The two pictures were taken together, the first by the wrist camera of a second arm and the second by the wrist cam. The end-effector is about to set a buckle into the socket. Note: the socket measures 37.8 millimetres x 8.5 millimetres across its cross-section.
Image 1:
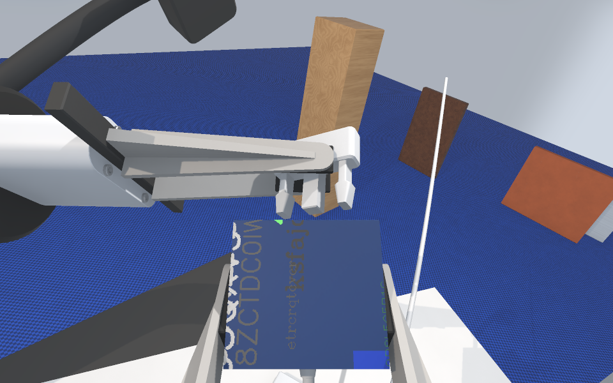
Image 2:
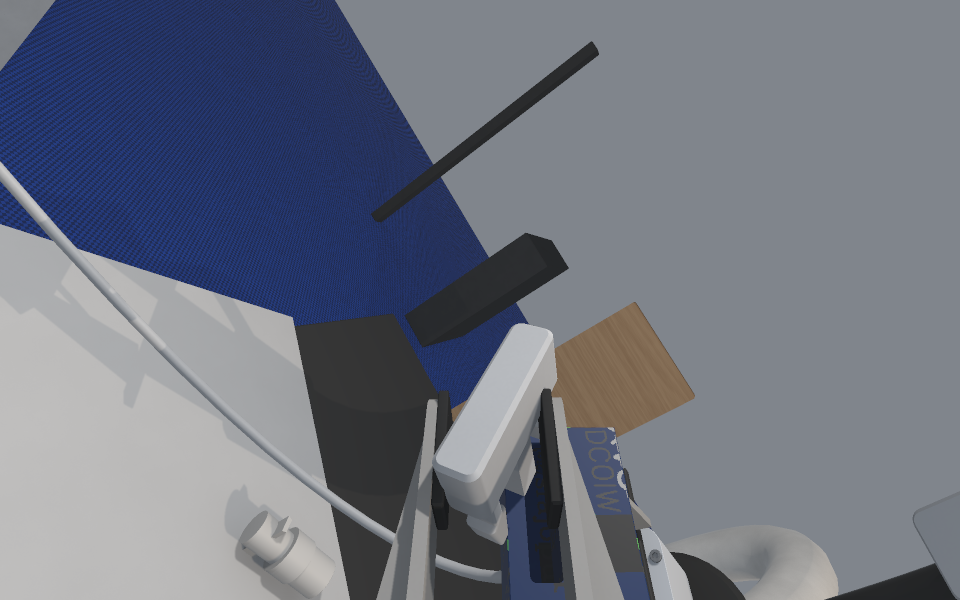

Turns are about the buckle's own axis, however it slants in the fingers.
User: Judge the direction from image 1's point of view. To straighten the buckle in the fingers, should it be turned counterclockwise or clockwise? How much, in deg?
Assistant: Clockwise, 27.1 degrees
